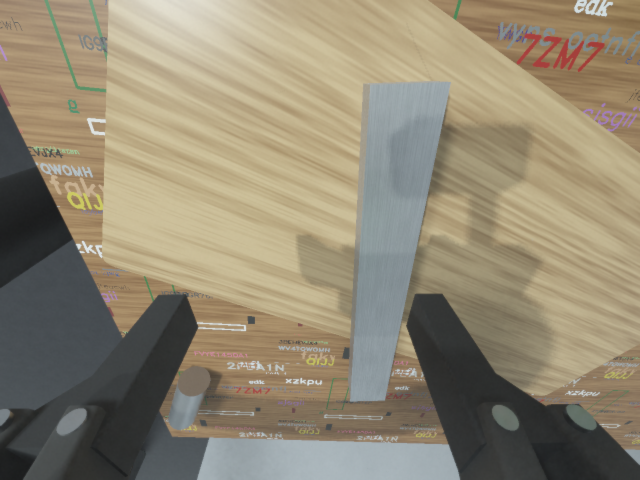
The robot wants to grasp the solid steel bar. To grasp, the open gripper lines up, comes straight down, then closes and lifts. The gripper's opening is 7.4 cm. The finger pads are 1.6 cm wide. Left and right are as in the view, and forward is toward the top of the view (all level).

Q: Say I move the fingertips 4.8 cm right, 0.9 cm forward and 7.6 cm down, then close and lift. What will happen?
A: It swings in the fingers, since they grip too far from its center of mass.
